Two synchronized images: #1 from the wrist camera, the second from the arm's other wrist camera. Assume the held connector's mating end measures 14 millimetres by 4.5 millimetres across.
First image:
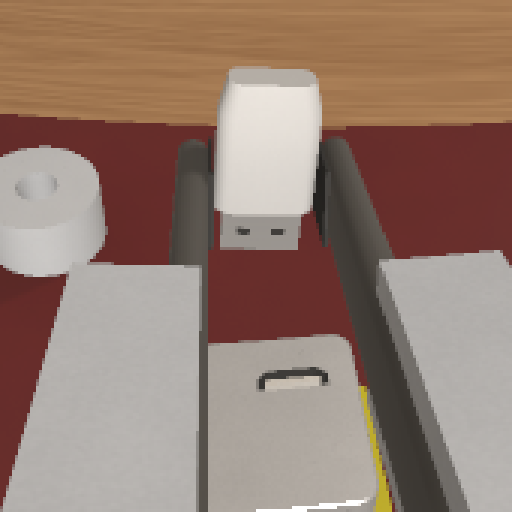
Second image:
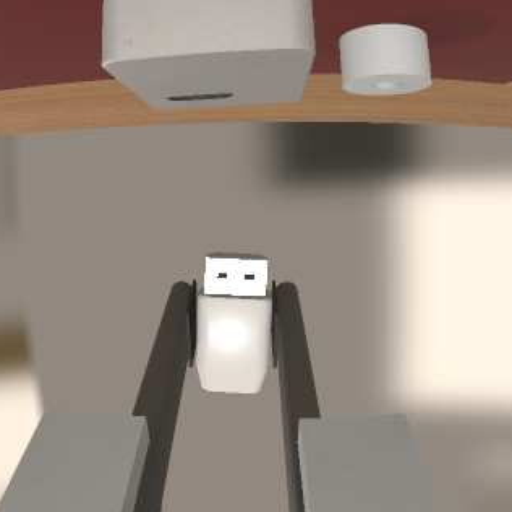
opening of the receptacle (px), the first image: (292, 378)
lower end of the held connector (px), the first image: (258, 243)
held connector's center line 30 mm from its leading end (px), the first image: (270, 100)
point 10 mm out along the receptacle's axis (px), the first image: (293, 350)
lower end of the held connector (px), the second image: (237, 255)
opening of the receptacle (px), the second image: (200, 97)
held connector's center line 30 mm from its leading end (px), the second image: (231, 370)
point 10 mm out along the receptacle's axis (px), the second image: (201, 142)
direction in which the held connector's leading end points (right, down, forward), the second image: [0.05, -0.97, -0.23]
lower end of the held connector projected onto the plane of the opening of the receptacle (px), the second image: (230, 102)
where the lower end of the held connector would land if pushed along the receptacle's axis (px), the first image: (259, 355)
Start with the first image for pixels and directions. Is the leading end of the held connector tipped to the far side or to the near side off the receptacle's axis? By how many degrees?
near side, 11°
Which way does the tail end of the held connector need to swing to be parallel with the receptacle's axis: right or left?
left
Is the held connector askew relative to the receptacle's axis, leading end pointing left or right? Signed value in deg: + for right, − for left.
-5
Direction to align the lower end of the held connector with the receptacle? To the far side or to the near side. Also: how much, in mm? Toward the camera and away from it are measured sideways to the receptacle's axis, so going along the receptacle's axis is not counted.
near side, 6.2 mm
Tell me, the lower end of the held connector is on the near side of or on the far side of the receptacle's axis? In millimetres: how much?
far side, 6.2 mm
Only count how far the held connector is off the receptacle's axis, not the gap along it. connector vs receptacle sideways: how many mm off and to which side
6.8 mm, left
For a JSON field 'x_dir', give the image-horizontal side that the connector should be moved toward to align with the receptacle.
right
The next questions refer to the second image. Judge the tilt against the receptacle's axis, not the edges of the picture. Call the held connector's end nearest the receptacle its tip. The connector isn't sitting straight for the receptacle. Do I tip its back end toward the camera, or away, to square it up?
Toward
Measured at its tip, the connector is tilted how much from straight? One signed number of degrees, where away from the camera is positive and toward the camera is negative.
-11°
